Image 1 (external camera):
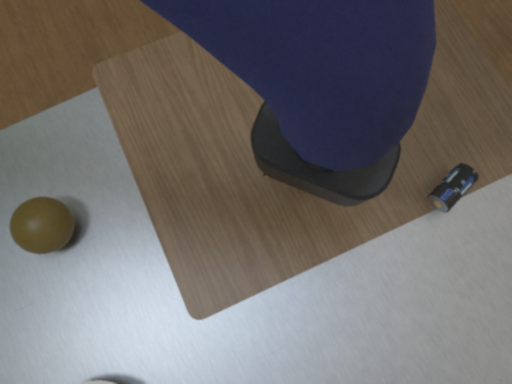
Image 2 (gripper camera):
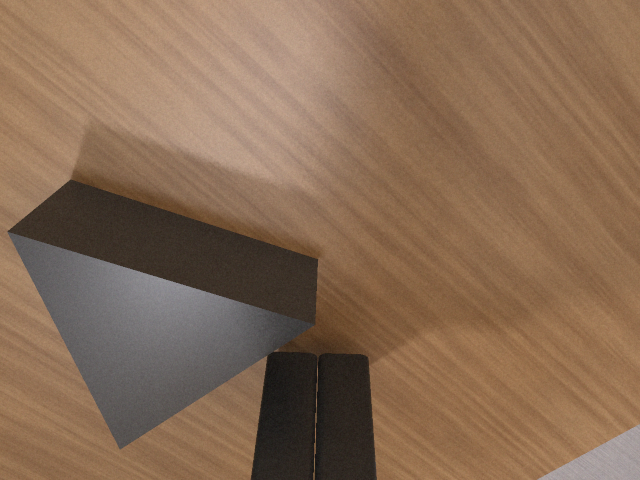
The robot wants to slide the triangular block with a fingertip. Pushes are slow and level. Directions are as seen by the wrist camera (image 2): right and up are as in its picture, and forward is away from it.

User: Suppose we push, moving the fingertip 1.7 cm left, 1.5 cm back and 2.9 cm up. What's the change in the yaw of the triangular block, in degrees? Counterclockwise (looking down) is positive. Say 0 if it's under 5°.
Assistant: 44

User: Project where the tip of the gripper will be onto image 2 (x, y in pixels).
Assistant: (241, 257)

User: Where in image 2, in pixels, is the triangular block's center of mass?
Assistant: (167, 308)

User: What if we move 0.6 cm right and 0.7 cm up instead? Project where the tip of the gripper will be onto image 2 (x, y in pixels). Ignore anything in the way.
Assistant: (339, 340)

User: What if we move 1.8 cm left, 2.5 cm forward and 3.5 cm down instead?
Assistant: (259, 459)

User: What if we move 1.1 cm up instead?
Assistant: (317, 325)
